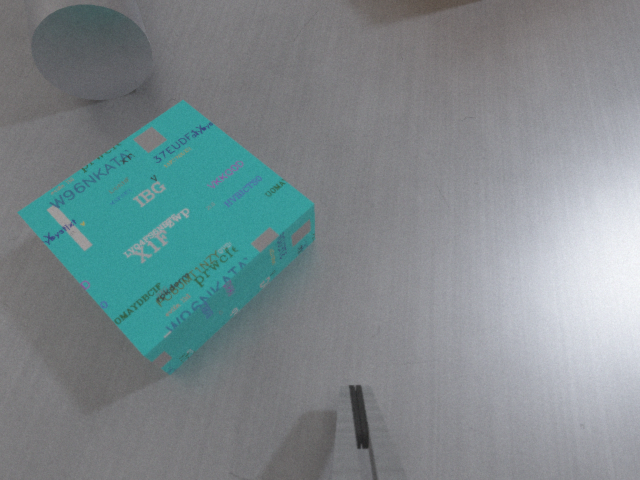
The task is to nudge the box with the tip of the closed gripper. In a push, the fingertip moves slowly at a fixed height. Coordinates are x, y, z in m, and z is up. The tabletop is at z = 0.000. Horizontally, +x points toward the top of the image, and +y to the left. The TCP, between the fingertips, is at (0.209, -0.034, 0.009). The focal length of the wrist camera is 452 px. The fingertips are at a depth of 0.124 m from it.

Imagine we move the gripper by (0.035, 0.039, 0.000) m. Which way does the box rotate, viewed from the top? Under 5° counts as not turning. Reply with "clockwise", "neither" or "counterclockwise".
neither

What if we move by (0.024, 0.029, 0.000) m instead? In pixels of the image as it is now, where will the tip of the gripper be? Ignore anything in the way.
(254, 309)

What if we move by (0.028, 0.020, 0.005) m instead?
(284, 288)
